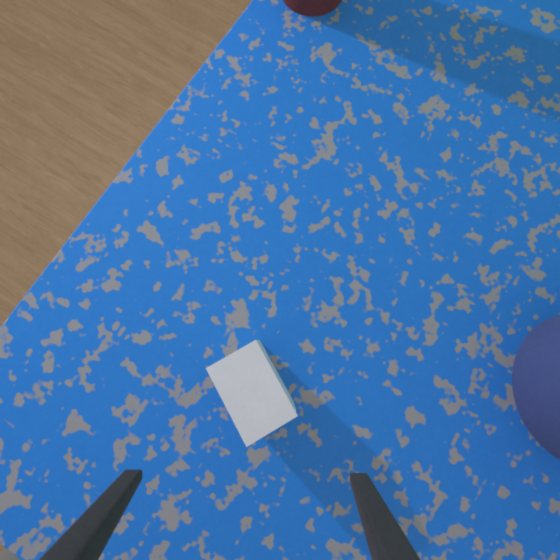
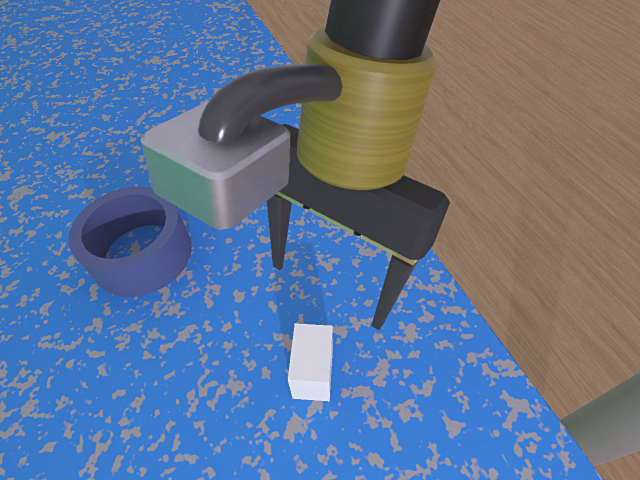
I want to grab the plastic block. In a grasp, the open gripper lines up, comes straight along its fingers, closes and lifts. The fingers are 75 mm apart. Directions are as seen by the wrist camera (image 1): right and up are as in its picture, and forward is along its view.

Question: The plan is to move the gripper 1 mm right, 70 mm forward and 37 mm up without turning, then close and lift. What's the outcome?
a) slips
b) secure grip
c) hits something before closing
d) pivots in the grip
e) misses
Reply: a
